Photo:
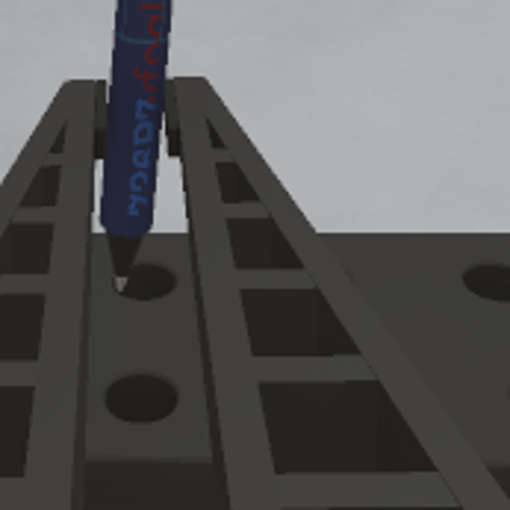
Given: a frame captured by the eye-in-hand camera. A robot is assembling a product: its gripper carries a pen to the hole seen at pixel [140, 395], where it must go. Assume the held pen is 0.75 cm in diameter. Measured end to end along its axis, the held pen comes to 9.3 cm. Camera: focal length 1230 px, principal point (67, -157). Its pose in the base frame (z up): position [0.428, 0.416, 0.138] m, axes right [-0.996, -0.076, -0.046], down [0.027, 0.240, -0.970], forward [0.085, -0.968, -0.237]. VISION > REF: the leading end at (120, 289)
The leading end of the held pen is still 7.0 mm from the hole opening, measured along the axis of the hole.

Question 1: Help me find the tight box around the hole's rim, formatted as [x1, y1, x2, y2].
[104, 372, 177, 421]
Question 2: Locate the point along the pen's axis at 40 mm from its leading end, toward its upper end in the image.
(142, 27)
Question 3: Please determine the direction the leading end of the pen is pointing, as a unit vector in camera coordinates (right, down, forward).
[-0.06, 0.97, 0.24]
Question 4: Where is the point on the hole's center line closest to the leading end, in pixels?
(139, 350)
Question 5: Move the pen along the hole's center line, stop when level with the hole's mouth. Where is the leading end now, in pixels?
(121, 332)
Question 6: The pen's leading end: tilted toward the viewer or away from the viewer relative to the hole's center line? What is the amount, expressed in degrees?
0°
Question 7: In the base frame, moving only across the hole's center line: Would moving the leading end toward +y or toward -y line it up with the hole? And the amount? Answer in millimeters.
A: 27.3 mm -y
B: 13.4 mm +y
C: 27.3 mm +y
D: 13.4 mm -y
B
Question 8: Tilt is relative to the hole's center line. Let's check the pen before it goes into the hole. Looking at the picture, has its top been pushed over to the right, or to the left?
Right
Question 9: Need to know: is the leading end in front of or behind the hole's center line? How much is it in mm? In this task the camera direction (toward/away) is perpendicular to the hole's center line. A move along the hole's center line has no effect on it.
behind, 13.5 mm
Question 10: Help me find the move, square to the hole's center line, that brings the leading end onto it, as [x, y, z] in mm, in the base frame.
[-3.0, 13.4, 0.0]
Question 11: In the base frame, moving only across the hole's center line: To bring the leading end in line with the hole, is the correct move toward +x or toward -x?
-x
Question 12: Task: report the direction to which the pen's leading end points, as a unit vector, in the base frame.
[0.11, 0.00, -0.99]
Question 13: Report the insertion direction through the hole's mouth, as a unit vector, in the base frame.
[0.00, 0.00, -1.00]
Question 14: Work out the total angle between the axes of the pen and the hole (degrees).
6°
